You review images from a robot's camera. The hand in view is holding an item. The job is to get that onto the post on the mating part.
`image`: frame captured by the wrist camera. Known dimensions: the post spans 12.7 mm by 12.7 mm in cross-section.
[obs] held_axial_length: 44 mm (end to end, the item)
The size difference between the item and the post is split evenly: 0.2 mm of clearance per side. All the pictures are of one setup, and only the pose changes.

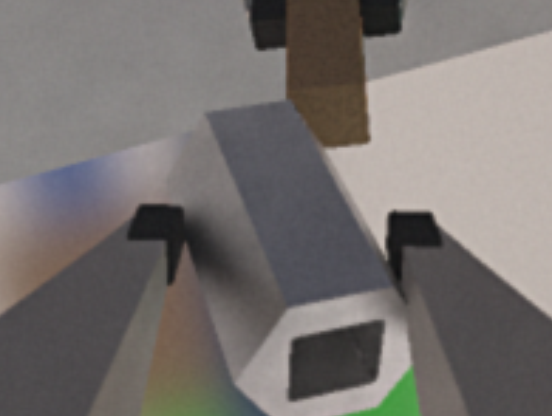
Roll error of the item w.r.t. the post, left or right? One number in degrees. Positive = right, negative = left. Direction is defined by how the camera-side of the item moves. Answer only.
+11

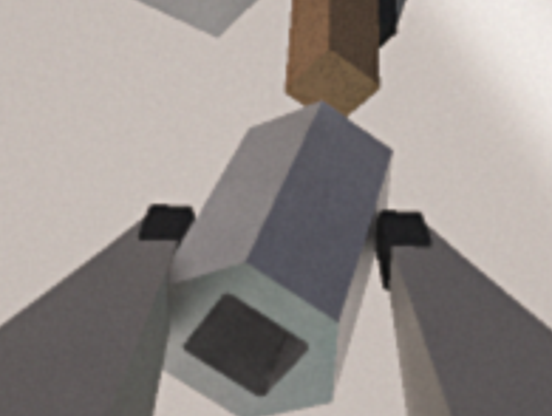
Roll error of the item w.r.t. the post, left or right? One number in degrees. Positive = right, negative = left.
-10
